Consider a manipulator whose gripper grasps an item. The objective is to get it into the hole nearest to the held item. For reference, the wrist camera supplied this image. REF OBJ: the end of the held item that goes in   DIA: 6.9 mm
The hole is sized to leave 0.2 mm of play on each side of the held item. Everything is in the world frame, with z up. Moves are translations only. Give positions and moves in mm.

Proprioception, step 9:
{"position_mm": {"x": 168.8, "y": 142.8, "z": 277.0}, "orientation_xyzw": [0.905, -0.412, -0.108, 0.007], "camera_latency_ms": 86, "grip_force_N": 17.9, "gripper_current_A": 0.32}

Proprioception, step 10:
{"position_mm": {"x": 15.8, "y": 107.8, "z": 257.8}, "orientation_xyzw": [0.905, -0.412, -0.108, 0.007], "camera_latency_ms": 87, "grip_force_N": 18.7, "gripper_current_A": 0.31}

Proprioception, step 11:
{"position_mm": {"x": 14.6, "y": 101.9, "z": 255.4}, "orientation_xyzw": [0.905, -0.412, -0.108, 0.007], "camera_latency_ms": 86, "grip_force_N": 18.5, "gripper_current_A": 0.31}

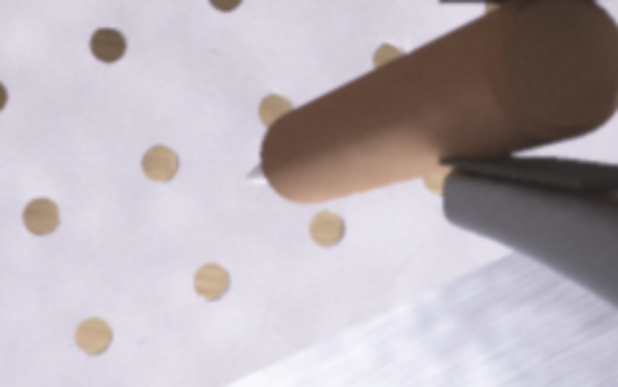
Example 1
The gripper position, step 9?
{"x": 168.8, "y": 142.8, "z": 277.0}
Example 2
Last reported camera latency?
86 ms
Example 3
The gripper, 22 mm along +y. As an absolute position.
{"x": 14.6, "y": 123.9, "z": 255.4}
